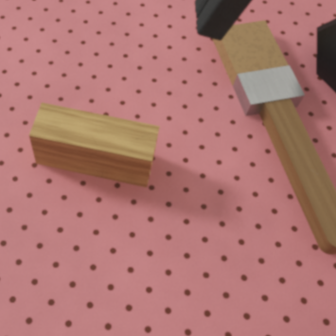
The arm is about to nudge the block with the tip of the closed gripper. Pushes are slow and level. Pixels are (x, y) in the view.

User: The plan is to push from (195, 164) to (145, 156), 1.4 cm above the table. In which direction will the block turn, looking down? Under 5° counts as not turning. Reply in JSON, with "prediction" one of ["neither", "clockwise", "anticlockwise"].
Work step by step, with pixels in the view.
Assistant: In the view, it goes mostly left.
The center of mass is at (95, 145).
The push's line passes through the center of mass.
Pushing left, through the center of mass, slides it with almost no turn.
Answer: {"prediction": "neither"}
